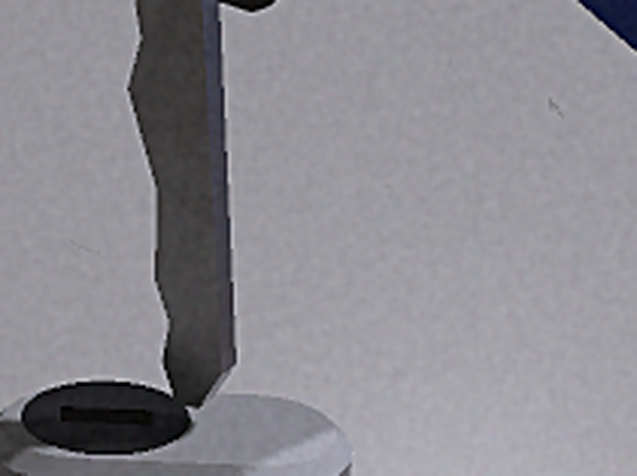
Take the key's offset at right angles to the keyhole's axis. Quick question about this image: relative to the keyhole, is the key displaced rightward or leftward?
It's displaced rightward.
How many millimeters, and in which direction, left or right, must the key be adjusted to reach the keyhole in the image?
6.2 mm, left
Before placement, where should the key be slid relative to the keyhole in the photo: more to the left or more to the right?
It should be slid more to the left.
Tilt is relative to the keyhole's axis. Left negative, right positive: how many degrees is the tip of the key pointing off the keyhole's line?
6.3°
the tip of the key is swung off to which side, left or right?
right
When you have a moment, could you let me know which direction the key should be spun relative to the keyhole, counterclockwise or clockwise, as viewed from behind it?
Counterclockwise
